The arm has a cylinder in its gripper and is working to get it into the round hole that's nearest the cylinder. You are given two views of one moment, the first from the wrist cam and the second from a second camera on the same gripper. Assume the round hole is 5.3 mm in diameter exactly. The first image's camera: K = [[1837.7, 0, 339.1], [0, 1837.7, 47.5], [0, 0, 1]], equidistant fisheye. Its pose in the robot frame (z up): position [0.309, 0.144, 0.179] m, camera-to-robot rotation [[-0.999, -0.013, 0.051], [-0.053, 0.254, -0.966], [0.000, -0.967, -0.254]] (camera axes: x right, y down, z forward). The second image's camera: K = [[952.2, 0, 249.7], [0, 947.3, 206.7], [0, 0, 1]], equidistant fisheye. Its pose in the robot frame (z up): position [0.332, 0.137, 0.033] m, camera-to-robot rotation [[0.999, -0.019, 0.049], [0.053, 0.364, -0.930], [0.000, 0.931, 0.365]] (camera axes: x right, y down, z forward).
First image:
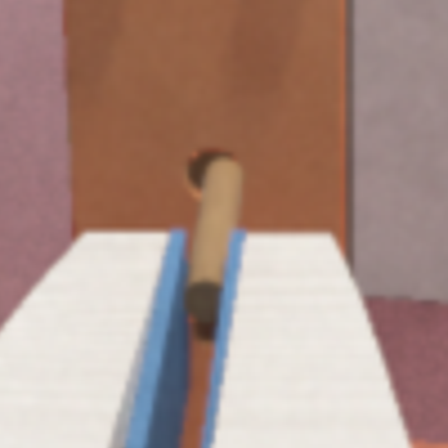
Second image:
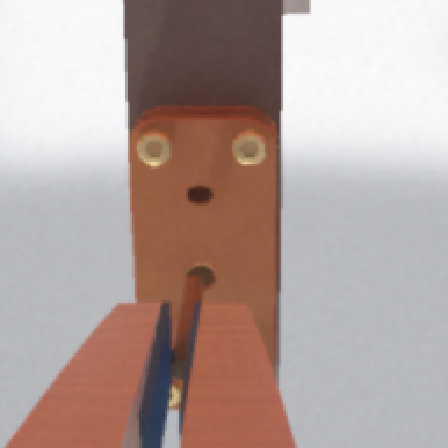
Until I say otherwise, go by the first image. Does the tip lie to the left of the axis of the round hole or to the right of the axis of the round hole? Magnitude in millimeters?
right, 1 mm
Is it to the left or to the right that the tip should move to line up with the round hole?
left
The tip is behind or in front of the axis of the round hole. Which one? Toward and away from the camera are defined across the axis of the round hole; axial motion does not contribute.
in front
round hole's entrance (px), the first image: [212, 175]
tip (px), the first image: [224, 177]
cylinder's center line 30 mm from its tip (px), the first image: [208, 285]
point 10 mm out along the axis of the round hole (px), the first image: [206, 207]
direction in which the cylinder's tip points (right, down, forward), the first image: [-0.01, -0.25, 0.97]
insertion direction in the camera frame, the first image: [0.00, -0.25, 0.97]
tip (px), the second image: [194, 284]
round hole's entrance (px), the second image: [201, 277]
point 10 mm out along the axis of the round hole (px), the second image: [199, 299]
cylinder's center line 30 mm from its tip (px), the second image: [183, 359]
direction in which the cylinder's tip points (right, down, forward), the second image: [0.01, -0.36, 0.93]
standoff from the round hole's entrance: 2 mm
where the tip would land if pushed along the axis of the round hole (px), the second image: [194, 279]
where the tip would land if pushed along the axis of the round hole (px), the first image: [225, 170]
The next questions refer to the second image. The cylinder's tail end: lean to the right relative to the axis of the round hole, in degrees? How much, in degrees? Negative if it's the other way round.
-1
